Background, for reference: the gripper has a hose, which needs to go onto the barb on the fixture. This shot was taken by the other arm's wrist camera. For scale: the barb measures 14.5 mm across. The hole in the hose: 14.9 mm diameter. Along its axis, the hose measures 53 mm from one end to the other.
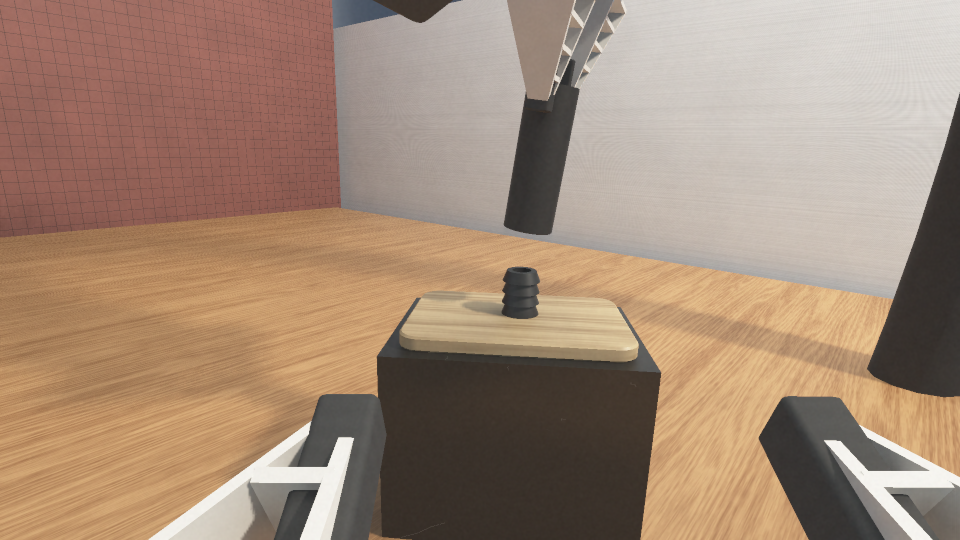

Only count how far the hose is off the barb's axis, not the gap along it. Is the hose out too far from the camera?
Yes

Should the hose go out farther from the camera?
No

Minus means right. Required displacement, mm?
1.4 mm

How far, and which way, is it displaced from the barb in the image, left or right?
1.4 mm right

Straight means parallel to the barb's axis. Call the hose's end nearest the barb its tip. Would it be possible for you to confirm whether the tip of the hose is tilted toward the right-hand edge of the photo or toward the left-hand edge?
It is tilted toward the left-hand edge.

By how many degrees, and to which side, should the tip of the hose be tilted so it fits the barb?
7.4° to the right

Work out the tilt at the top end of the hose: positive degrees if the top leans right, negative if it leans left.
+7.4°
